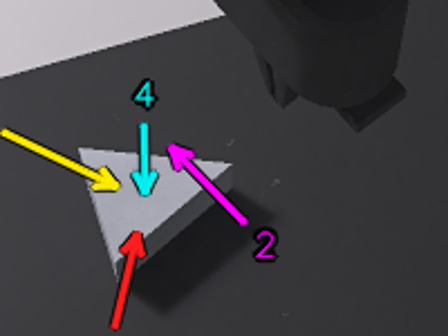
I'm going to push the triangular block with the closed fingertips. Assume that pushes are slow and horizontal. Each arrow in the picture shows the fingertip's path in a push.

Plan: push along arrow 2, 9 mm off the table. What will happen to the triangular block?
It slides, and turns counterclockwise by about 50° (seen from above).
